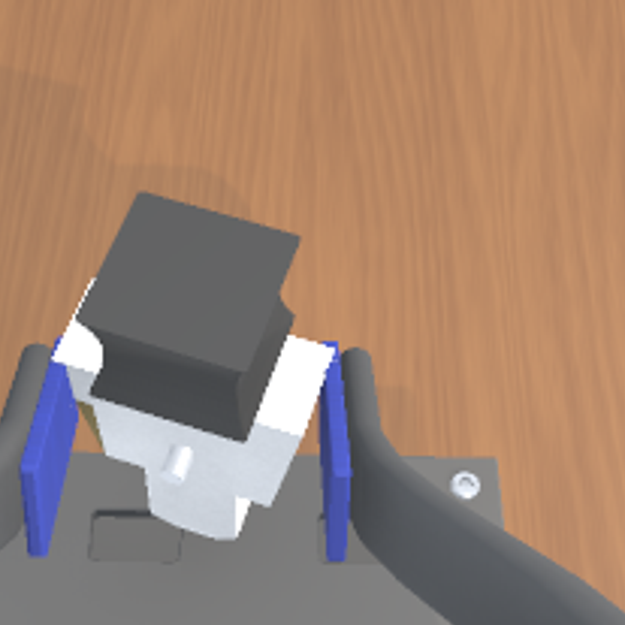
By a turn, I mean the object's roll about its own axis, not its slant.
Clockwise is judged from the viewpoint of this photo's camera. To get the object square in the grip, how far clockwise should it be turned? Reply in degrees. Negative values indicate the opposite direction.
-18.3

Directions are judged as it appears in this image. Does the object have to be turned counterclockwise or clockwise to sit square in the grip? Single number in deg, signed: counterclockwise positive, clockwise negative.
18.3

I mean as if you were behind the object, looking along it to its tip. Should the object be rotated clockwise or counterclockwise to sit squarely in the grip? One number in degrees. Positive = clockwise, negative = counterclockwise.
-18.3

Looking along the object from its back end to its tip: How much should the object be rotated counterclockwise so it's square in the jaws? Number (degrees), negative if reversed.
18.3
